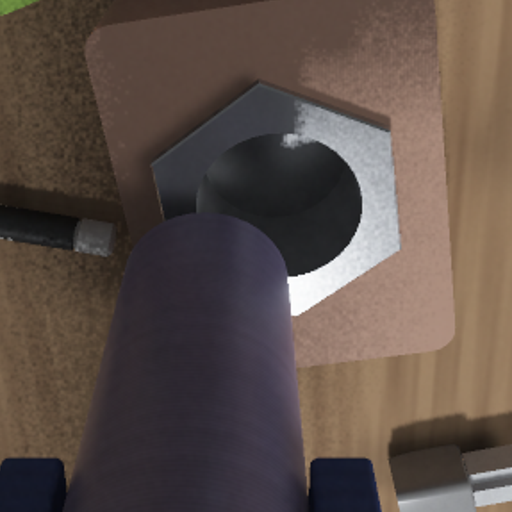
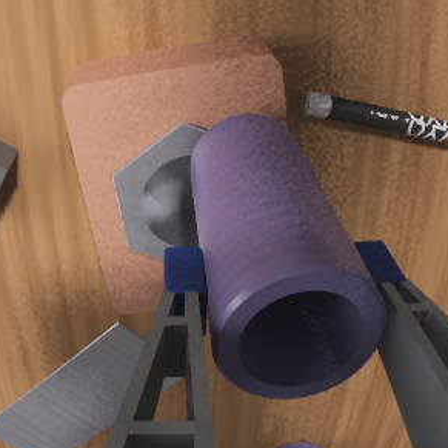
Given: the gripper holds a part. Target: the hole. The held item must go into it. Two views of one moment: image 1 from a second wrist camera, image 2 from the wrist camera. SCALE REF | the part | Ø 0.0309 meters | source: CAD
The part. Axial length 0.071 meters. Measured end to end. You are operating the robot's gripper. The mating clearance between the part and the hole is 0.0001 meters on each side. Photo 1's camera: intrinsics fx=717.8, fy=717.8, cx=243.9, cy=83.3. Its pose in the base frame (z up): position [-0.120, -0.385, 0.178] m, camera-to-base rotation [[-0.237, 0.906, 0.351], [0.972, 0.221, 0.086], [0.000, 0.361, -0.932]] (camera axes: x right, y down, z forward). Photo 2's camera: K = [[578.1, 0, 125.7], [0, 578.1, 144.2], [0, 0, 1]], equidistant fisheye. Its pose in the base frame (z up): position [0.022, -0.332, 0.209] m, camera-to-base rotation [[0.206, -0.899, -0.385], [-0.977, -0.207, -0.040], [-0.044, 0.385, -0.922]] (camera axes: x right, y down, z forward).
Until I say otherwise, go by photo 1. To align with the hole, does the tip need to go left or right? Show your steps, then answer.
Tip at (206,283), hole at (279,208)
Gap along the axis ≈ 4.2 mm
Pushed straight in, it lands at (207,270)
Its miss has a component of 71.6 px left
Scale that way ≈ 5.26 px/mm
Offset = 71.6 / 5.26 = 13.6 mm
Final answer: Right
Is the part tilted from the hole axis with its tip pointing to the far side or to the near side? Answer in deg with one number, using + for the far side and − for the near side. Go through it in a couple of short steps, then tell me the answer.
Tip at (206,283)
30 mm back along its center line: (196,408)
If it were straight, that would be at (196,408)
The difference has a component of 0.0 px to the far side
At about 5.16 px/mm, that's 0.0 / 5.16 = 0.0 mm
Its back end leans asin(0.0 / 30) = 0° that way
Final answer: 0
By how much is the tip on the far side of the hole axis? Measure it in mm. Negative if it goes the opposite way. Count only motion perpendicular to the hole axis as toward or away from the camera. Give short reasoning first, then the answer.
Photo 1: tip at (206,283), hole at (279,208)
Photo 2: tip at (246,166), hole at (194,203)
Let g be the gap along the axis, d the offset away from photo 1's camera, and s the offset to the right in photo 1
s ≈ -13.6 mm
In photo 1 it looks 12.7 mm out along the axis: 0.52 g + 0.85 d + 0.08 s = 12.7
In photo 2 it looks -8.2 mm out along the axis: 0.48 g - 0.87 d - 0.12 s = -8.2
Solving: g = 4.2 mm, d = 13.6 mm
Final answer: 13.6
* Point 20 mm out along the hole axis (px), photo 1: (284,273)
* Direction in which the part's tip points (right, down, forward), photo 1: [0.00, -0.36, 0.93]
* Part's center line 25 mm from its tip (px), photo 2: (260,211)
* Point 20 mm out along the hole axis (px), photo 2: (199,240)
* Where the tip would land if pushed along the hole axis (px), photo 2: (243,160)
